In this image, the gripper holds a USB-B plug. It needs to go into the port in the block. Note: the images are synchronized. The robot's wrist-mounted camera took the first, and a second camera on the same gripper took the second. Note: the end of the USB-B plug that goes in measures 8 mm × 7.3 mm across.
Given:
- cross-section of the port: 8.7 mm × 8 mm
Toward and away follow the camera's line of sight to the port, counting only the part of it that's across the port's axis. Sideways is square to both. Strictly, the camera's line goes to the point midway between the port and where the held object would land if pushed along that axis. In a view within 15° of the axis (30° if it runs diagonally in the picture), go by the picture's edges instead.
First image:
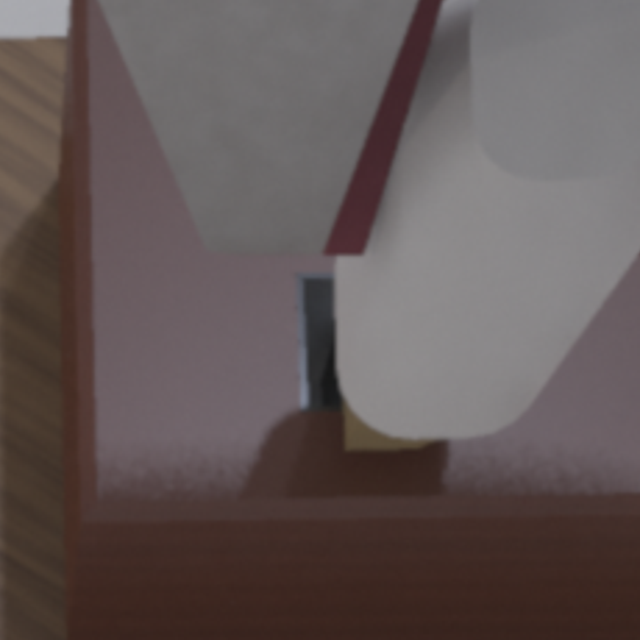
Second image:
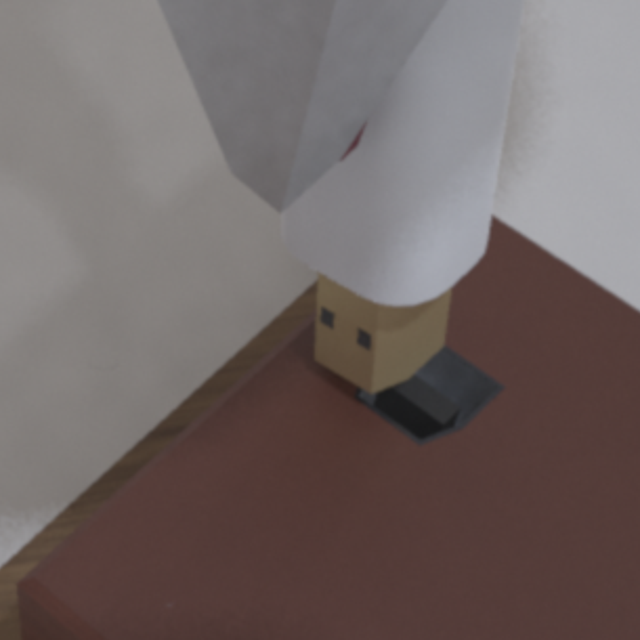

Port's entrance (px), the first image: [368, 341]
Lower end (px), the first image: [402, 385]
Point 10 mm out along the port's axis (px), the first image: [397, 261]
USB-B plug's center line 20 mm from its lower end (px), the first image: [463, 267]
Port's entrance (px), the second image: [422, 387]
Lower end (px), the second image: [372, 351]
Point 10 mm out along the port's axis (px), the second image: [445, 311]
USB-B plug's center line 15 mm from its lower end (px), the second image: [384, 208]
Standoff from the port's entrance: 2.4 mm
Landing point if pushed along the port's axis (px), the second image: [368, 368]
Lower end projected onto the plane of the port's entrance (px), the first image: [395, 403]
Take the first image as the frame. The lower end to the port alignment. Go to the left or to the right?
Left
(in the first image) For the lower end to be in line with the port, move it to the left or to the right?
Left
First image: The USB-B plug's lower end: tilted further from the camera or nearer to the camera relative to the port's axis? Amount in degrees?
8° further
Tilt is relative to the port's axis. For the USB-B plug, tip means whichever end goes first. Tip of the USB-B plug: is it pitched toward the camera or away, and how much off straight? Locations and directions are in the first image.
Away, 8°
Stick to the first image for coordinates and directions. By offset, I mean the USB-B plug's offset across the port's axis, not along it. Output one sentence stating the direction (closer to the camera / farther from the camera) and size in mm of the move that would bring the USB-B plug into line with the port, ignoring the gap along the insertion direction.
Move it 3.3 mm farther from the camera.
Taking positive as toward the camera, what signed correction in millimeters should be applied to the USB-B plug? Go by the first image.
-3.3 mm
